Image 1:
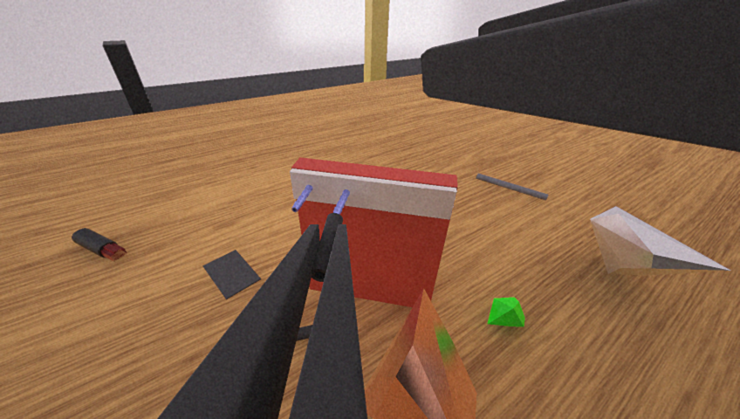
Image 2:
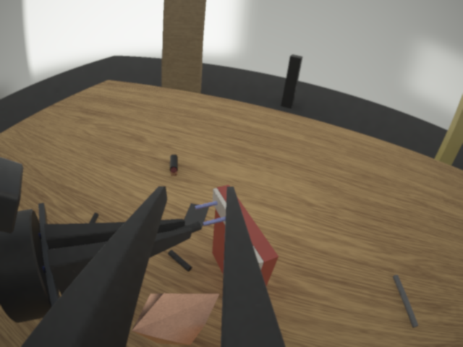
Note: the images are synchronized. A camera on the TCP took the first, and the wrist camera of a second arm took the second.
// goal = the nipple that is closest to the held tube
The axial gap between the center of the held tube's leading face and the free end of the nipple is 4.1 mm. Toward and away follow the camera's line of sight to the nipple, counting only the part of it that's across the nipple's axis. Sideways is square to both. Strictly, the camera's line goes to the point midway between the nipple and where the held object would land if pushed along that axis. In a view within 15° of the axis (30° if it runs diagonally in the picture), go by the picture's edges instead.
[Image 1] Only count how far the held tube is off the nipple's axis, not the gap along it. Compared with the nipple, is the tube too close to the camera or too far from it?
Too close

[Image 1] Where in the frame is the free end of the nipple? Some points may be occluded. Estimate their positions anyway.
(335, 215)

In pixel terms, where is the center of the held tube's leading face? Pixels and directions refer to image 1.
(335, 218)

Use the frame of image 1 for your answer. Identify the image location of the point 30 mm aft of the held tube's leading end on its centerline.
(323, 262)

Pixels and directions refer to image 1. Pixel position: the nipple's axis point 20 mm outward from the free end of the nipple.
(323, 240)

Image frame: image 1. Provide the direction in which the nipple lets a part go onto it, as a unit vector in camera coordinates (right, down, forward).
[0.19, -0.58, 0.79]

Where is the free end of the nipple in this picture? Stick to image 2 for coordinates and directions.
(203, 224)

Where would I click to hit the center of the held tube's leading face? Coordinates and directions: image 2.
(199, 225)

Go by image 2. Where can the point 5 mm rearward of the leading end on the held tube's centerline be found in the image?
(194, 227)

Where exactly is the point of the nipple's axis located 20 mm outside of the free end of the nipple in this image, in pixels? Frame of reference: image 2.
(182, 229)

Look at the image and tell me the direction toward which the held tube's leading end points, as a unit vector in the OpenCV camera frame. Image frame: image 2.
[0.85, -0.27, 0.44]

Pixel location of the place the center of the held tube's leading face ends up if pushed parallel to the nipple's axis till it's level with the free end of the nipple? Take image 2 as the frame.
(203, 224)

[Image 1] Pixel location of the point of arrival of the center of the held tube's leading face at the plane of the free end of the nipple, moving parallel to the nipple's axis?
(337, 214)
